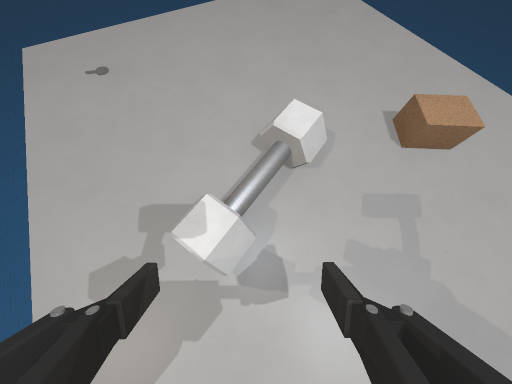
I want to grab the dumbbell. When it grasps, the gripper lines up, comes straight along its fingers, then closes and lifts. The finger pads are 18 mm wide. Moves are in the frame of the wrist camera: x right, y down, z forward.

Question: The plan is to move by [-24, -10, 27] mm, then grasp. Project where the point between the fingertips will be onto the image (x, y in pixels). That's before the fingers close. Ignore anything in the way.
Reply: [213, 248]

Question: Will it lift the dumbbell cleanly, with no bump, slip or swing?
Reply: No.

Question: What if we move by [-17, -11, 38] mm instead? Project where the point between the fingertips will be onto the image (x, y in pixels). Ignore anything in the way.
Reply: [224, 243]

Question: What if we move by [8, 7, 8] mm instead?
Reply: [252, 281]

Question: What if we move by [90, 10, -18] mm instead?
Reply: [399, 309]

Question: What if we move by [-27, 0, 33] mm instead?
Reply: [211, 258]

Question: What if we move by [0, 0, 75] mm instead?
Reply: [246, 244]

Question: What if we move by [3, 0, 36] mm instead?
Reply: [247, 257]

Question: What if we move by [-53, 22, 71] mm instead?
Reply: [194, 266]

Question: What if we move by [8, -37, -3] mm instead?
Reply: [251, 219]
